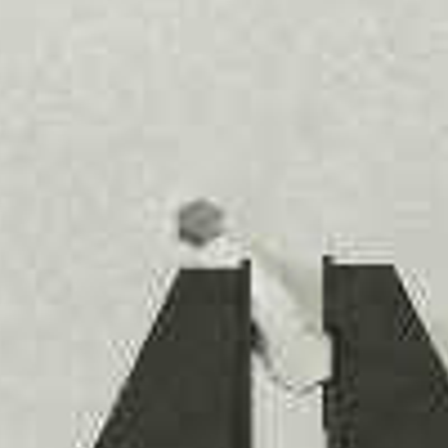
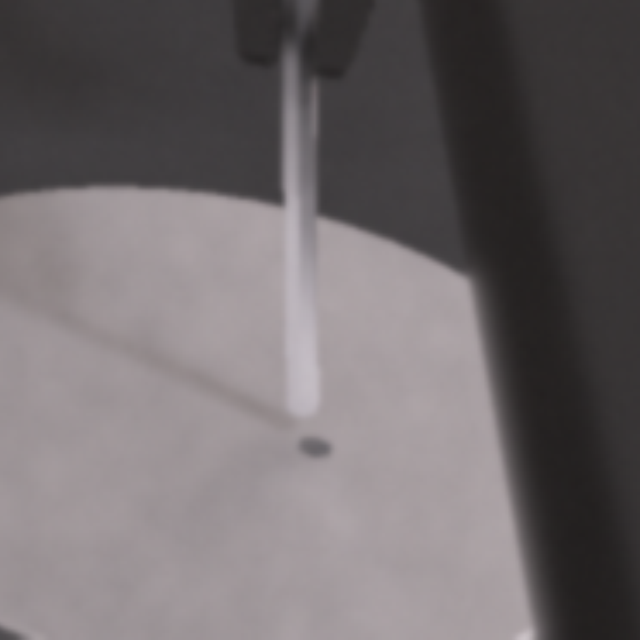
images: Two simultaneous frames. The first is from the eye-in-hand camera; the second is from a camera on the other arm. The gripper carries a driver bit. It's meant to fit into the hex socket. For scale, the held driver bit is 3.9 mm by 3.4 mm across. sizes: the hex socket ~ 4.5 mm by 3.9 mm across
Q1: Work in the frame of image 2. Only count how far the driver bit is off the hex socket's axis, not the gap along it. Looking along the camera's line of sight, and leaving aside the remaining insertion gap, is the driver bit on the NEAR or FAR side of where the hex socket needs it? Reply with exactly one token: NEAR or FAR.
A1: FAR
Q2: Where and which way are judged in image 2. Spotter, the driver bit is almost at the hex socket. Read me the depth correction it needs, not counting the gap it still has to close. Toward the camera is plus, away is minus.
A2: +2.2 mm
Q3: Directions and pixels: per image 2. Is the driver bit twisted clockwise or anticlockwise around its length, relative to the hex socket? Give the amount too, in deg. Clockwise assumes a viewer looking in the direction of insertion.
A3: 0 deg
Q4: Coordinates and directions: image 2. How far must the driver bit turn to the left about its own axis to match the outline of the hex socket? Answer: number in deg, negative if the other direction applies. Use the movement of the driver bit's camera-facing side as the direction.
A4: 0
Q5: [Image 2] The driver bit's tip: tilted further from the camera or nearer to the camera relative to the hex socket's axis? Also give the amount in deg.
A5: 7 deg further
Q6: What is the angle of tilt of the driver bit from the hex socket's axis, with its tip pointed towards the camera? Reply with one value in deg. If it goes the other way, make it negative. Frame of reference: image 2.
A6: -7
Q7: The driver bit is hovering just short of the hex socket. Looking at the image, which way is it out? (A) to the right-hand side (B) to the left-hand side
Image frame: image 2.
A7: B
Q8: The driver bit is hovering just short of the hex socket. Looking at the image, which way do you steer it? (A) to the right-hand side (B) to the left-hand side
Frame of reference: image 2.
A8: A
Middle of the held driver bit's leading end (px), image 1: [224, 258]
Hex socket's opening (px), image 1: [199, 224]
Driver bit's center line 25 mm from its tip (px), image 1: [249, 291]
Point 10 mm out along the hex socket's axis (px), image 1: [195, 251]
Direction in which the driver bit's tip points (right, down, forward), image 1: [-0.10, -0.18, 0.98]
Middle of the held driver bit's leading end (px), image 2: [302, 407]
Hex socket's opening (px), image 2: [314, 447]
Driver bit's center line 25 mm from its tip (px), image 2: [300, 226]
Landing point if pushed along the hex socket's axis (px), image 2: [299, 433]
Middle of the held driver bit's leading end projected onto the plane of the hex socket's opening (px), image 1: [225, 248]
